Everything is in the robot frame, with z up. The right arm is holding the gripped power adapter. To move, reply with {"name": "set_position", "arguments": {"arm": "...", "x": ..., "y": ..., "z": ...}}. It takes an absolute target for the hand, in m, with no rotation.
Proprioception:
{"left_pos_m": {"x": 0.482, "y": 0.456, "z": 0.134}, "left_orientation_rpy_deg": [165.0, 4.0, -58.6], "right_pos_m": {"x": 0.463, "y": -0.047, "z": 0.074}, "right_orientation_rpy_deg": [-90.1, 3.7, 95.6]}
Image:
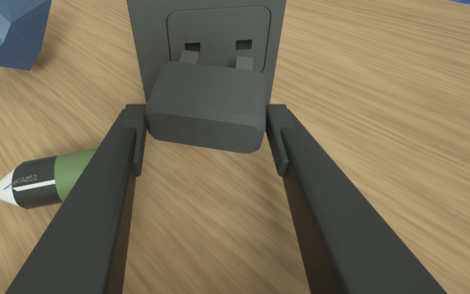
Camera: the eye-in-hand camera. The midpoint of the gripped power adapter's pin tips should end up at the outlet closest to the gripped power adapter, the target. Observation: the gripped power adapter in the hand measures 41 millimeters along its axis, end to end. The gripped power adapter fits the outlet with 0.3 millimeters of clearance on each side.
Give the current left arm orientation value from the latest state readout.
[165.0, 4.0, -58.6]
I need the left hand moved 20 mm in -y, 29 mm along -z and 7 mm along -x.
{"name": "set_position", "arguments": {"arm": "left", "x": 0.475, "y": 0.436, "z": 0.105}}
